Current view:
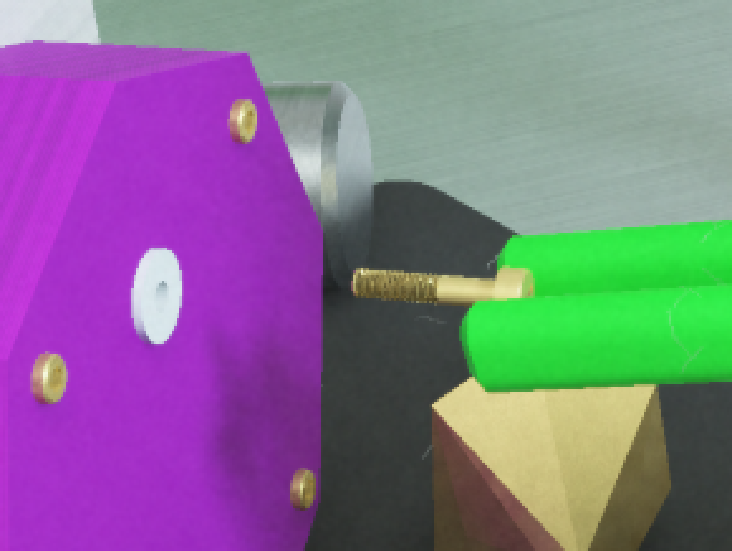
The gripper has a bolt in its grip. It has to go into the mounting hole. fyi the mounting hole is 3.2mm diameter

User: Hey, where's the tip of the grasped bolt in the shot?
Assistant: (356, 282)
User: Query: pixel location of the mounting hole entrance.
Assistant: (161, 296)
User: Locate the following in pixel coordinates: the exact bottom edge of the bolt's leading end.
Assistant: (355, 297)
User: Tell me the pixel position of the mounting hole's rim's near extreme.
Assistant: (155, 295)
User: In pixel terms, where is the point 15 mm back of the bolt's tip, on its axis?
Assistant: (497, 294)
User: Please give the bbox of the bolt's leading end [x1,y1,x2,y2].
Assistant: [351, 268, 361, 297]
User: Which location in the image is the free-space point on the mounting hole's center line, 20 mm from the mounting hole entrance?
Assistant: (343, 312)
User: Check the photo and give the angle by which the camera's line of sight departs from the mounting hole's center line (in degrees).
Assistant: 65.8°
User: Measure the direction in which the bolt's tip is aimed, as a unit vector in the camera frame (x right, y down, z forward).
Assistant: [-0.94, -0.09, 0.32]
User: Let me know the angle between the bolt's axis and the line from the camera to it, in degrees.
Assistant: 71.0°
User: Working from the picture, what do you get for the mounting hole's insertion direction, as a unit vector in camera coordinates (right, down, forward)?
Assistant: [-0.94, -0.09, 0.34]
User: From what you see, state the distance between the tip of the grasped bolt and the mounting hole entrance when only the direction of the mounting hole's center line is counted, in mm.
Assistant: 19.5 mm
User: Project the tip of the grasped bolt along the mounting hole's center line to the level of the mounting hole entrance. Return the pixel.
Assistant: (182, 268)
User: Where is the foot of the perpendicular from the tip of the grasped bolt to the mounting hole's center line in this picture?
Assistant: (338, 312)
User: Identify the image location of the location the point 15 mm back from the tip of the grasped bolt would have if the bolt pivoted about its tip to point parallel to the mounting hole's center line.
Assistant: (496, 294)
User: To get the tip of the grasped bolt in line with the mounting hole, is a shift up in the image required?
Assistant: No
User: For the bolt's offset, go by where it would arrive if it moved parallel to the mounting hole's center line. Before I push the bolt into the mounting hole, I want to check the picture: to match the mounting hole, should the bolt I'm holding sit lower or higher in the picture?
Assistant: lower
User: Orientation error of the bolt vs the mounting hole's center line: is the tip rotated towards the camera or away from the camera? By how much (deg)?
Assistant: Towards, 1.1°
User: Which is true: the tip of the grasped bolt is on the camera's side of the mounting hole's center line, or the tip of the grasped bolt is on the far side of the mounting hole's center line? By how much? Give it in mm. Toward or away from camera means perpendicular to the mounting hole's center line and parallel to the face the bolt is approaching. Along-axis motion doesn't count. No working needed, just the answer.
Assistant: Far side, 4.6 mm
